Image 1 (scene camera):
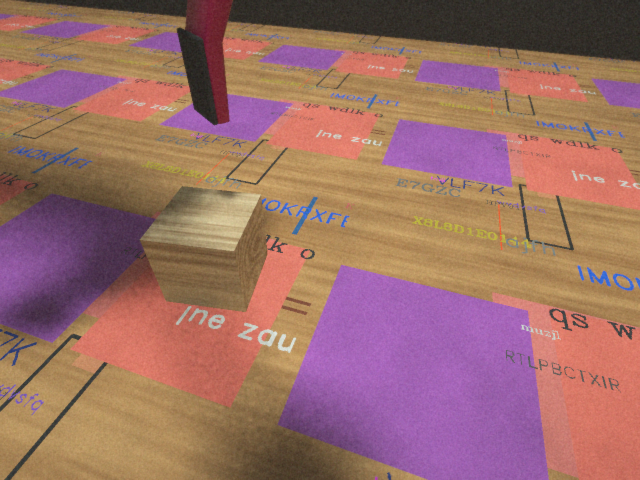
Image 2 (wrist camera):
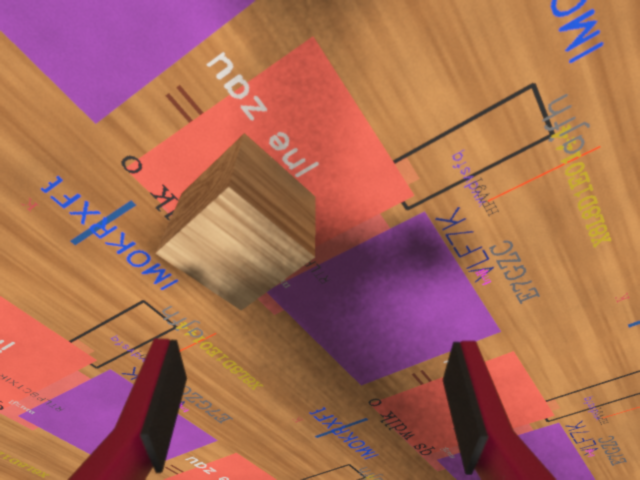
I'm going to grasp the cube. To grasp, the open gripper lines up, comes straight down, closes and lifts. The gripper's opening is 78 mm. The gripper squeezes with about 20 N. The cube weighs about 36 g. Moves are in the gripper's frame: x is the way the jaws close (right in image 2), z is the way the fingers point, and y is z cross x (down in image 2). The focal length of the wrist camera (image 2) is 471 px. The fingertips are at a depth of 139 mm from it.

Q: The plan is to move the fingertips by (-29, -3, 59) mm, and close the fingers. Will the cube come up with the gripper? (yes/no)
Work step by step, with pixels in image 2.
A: Open fingertips: (142, 229) and (342, 231)
Their height above the table: 18 mm
Way in: clear.
The fingers overlap it by 21 mm from their tips.
Width at the pads: 54 mm
Once gripped, the pads press on it head-on.
Weight: about 36 g
Center of mass: (242, 222), 4 mm horizontally from the middle of where it's gripped
The pads can hold that.
Answer: yes
